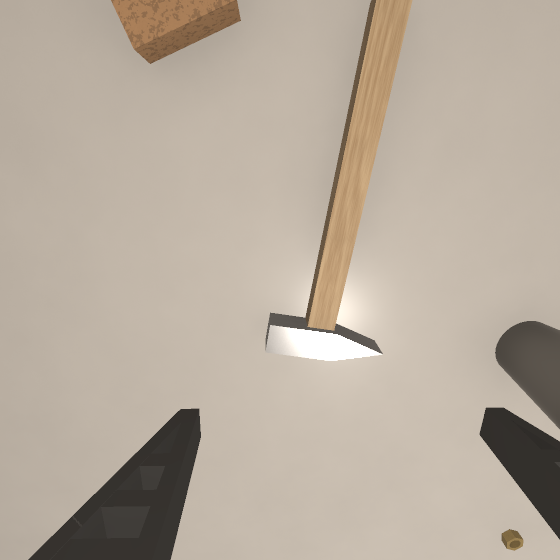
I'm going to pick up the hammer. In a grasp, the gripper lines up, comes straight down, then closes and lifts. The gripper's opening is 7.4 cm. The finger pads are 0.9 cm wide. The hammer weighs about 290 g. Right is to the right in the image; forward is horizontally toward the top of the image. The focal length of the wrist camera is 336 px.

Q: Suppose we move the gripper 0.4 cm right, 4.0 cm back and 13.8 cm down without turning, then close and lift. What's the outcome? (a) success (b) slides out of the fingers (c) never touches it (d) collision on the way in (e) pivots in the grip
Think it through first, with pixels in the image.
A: Open fingertips: (249, 328) and (356, 328)
Their height above the table: 2.7 cm
Way in: clear.
Between the pads: nothing. They close 0.5 cm short of it.
Answer: c
